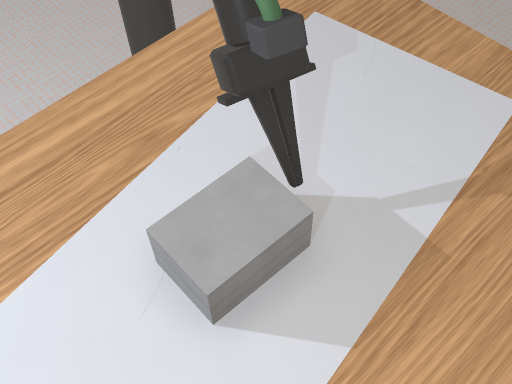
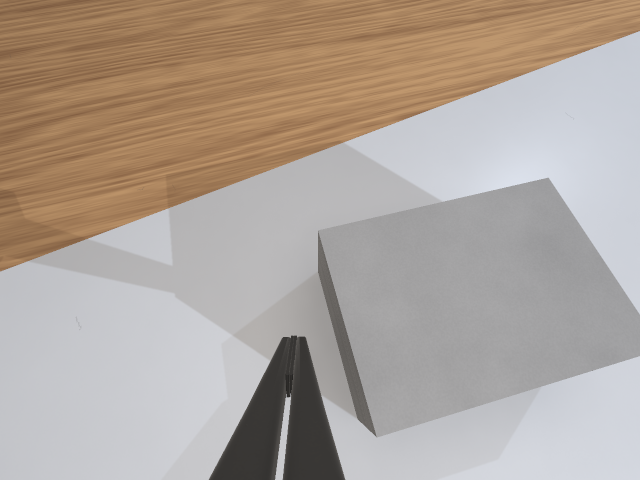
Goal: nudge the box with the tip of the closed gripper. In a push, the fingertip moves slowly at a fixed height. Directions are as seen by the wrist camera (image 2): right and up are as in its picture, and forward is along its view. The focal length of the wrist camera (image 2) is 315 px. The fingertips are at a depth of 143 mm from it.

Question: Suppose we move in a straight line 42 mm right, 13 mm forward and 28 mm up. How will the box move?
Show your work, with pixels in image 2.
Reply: The push goes from (294, 344) to (381, 279).
In image 2, it goes mostly right.
The center of mass is at (450, 301).
The push's line passes above the center of mass.
Pushing right, above the center of mass, turns it clockwise.
Answer: It slides, and turns clockwise by about 10° (seen from above).

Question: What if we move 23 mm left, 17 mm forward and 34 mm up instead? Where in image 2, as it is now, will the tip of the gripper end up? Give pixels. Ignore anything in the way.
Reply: (250, 267)

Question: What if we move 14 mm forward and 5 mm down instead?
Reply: (296, 345)
